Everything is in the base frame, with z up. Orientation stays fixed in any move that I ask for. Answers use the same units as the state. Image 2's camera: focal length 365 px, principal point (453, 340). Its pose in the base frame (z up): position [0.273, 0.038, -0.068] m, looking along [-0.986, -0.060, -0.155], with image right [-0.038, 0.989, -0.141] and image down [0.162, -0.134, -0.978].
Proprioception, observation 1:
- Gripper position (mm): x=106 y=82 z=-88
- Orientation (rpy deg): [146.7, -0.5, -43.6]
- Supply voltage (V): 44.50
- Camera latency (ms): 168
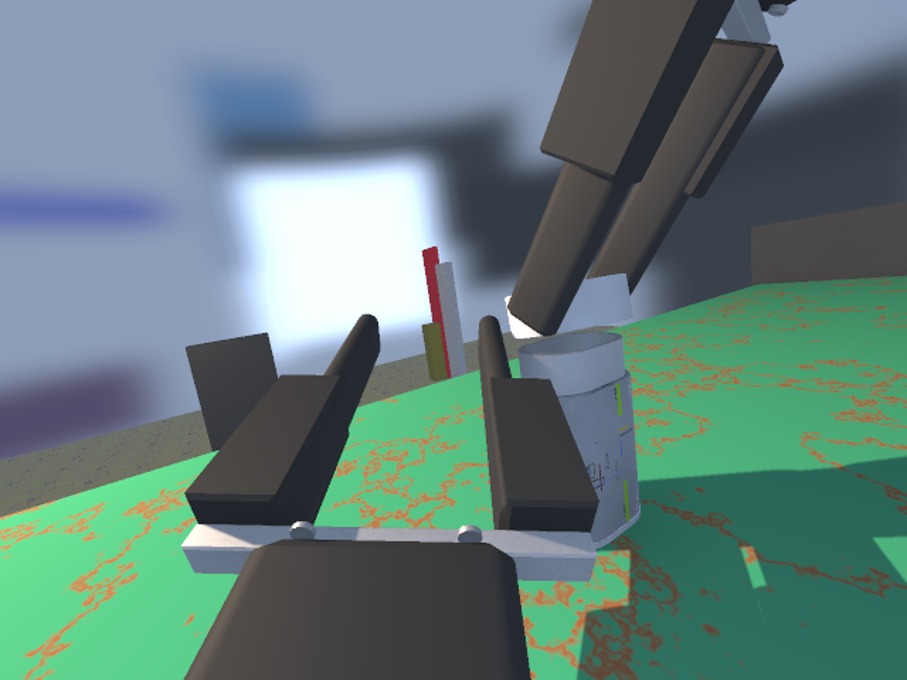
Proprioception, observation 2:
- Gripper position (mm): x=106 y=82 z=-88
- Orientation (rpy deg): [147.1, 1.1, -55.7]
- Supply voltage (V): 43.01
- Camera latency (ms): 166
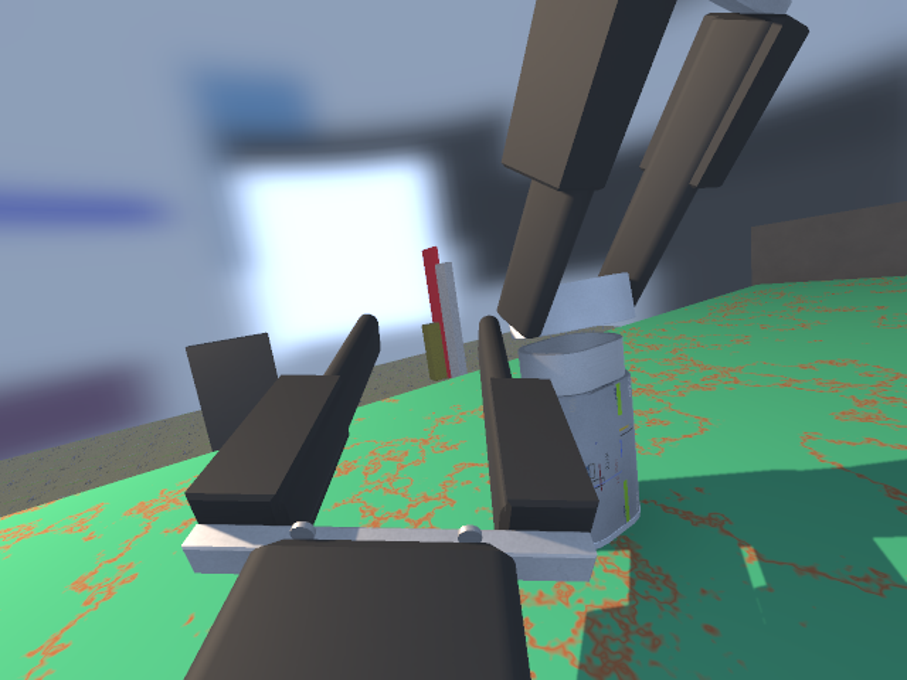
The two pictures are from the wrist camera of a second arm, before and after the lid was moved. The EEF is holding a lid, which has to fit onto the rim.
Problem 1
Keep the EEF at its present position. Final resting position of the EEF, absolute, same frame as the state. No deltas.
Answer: x=106 y=82 z=-88
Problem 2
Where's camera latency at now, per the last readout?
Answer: 166 ms
